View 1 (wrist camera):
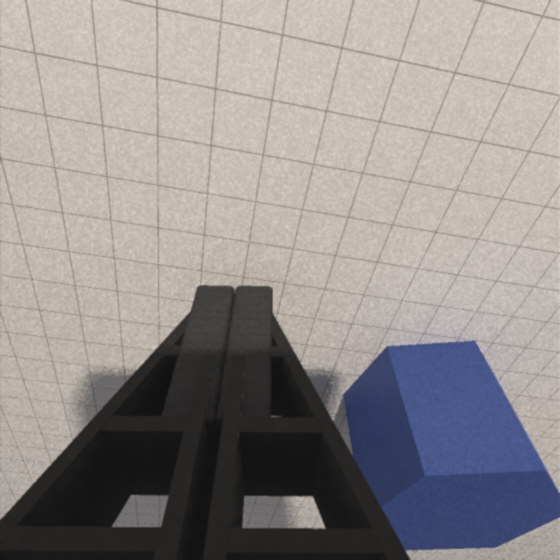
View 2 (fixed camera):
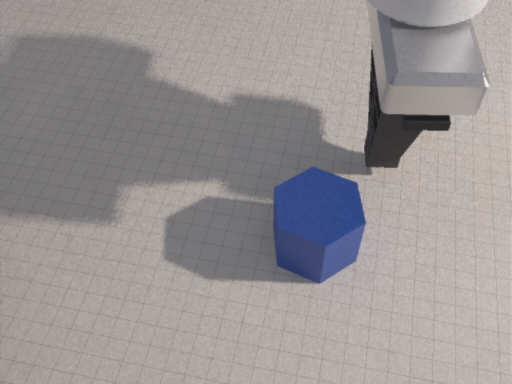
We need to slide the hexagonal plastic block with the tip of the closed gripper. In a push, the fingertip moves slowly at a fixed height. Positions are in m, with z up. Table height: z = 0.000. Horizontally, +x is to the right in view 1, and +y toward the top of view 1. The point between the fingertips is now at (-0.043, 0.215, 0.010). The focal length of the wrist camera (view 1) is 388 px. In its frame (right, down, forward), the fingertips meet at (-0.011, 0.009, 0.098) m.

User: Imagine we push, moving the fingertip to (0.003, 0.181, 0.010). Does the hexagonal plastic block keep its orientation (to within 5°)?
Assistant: Yes.

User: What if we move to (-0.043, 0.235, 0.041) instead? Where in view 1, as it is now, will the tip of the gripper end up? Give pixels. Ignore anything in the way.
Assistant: (211, 356)

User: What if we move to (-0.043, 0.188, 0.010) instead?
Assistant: (243, 383)

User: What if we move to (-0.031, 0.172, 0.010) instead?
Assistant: (285, 416)
